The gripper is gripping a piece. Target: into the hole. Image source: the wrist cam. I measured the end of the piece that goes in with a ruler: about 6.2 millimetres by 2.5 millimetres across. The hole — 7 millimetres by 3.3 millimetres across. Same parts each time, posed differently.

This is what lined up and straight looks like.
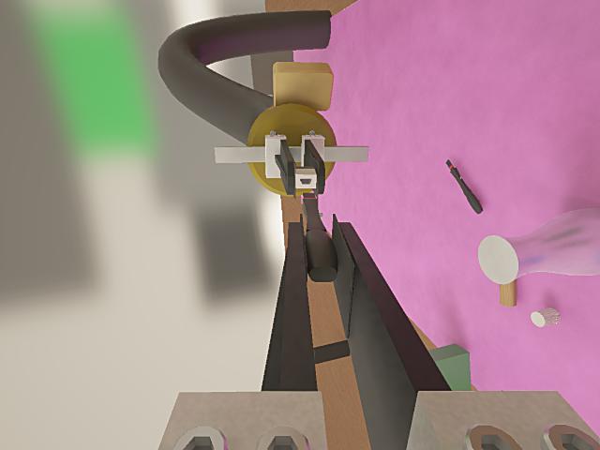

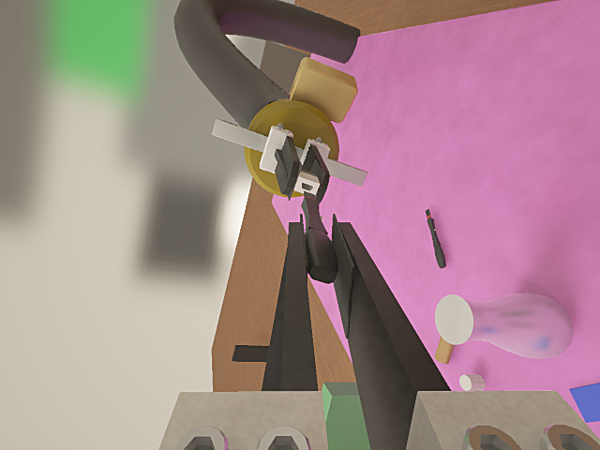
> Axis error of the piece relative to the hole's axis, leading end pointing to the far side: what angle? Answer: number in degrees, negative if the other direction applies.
0
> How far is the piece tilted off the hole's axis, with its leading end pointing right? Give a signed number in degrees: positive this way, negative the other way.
0
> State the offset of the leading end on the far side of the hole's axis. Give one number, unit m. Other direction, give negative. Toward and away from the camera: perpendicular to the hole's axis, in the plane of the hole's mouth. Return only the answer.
-0.0001
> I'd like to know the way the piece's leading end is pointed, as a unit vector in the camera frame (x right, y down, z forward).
[-0.01, -0.38, 0.93]
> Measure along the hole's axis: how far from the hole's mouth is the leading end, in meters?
0.0148 m

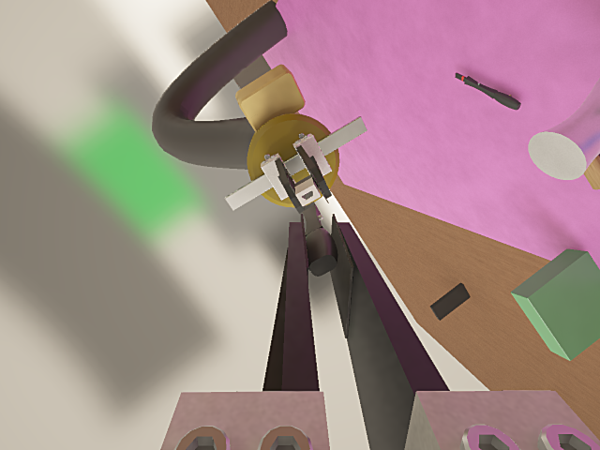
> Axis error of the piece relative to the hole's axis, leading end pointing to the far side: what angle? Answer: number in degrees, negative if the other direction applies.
7
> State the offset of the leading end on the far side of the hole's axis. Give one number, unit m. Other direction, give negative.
-0.0002
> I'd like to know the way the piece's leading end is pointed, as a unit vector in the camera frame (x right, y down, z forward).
[0.00, -0.27, 0.96]
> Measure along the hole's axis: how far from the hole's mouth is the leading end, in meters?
0.0185 m

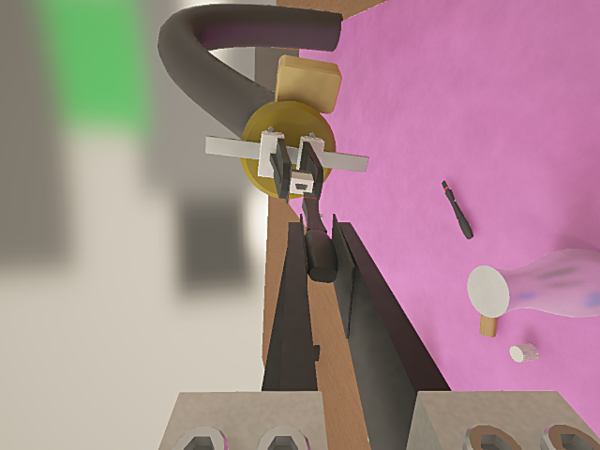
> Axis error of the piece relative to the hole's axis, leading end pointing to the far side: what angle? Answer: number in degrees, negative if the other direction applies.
0
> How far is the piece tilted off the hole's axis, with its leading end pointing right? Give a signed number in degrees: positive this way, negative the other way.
0
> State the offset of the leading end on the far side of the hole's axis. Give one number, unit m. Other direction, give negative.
0.0018
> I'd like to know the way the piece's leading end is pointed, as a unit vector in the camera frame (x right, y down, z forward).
[-0.01, -0.38, 0.92]
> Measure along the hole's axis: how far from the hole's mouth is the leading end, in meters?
0.0102 m

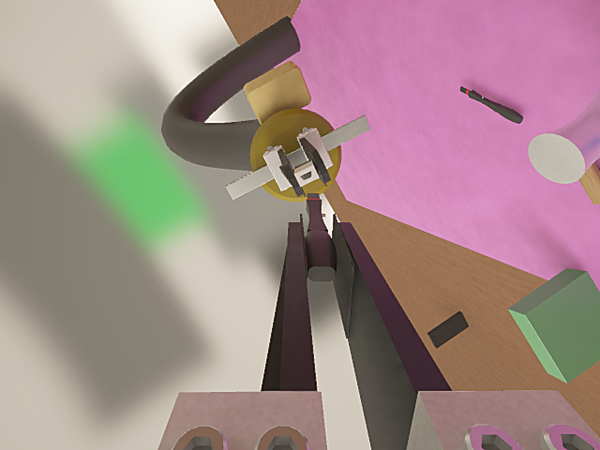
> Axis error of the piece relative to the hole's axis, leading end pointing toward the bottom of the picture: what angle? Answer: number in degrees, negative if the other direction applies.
-2
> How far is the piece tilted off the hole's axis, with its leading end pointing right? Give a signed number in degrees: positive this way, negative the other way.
1
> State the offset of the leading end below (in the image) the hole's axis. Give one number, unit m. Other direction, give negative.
0.0055
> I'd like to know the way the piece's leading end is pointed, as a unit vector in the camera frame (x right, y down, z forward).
[0.02, -0.37, 0.93]
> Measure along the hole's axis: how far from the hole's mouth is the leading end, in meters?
Unclear from nearly end-on: roughly 0.0100 to 0.0300 m. A side view would settle it.

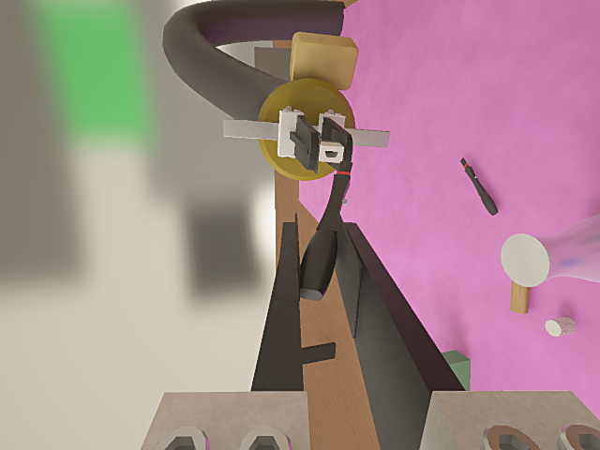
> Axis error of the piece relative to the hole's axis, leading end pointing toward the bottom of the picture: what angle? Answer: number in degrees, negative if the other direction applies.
-18
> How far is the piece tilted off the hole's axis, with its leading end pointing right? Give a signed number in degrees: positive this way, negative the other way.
15
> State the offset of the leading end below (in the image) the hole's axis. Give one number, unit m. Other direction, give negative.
0.0019
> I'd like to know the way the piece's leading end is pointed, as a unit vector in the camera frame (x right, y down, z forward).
[0.25, -0.63, 0.74]
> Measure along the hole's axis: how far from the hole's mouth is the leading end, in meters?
Unclear from nearly end-on: roughly 0.0030 to 0.0220 m. A side view would settle it.

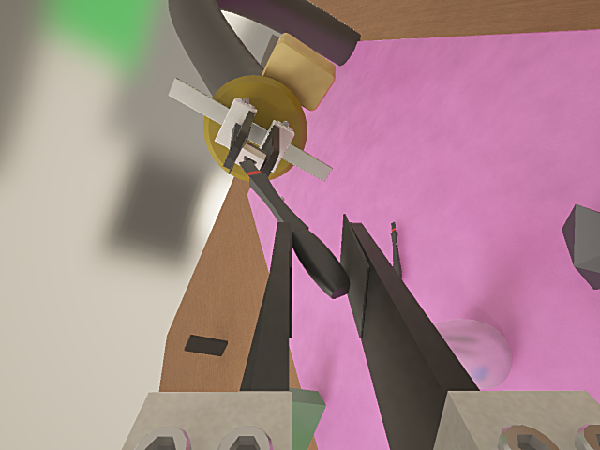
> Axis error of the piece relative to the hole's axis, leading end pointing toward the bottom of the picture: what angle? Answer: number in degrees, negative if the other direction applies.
-19
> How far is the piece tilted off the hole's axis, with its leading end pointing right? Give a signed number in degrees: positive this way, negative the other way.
-27
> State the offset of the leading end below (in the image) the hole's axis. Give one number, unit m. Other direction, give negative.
-0.0009
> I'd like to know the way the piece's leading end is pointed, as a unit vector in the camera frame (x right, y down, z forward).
[-0.46, -0.61, 0.64]
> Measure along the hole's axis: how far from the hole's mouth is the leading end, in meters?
Unclear from nearly end-on: roughly 0.0000 to 0.0140 m. A side view would settle it.

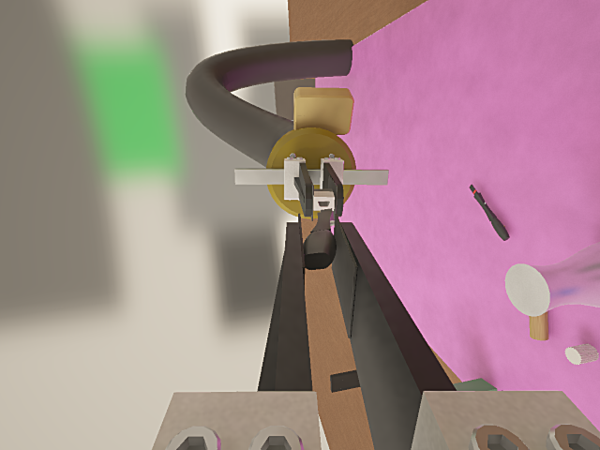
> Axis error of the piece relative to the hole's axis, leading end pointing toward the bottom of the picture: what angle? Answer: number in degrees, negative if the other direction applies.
5
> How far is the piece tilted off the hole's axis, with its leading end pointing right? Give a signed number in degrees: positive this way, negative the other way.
5
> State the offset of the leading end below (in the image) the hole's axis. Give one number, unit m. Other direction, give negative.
-0.0014
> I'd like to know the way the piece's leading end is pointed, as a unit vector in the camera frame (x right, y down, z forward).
[0.13, -0.23, 0.97]
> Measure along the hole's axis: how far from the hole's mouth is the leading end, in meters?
Unclear from nearly end-on: roughly 0.0070 to 0.0280 m. A side view would settle it.
